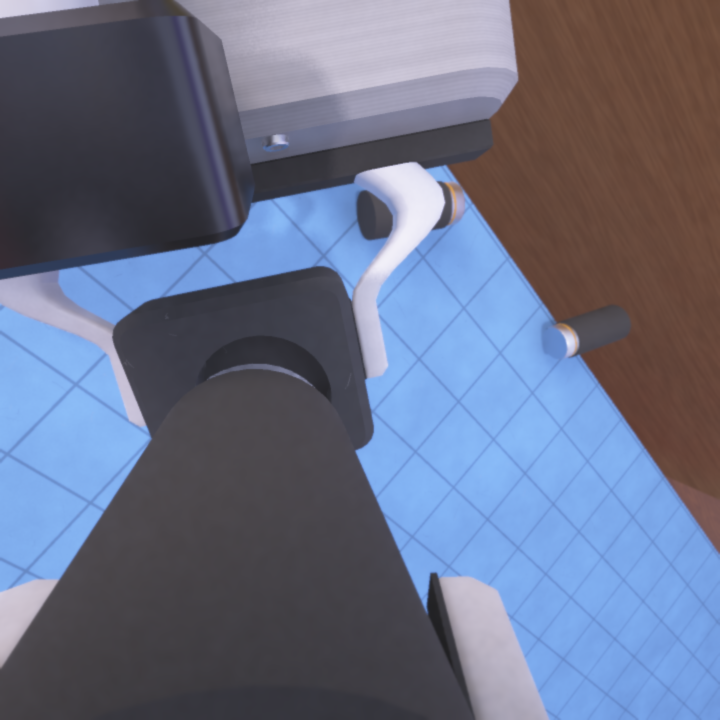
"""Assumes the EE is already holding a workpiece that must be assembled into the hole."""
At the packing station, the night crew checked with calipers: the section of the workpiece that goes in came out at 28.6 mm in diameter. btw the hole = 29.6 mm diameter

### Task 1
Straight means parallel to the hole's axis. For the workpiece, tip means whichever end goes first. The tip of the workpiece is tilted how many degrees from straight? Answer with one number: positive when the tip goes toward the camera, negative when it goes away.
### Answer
-9°
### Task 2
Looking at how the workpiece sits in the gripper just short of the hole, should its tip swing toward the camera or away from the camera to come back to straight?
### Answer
Its tip should swing 9° toward the camera.
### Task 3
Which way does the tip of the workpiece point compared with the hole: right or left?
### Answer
Left
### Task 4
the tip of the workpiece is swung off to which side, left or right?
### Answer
left
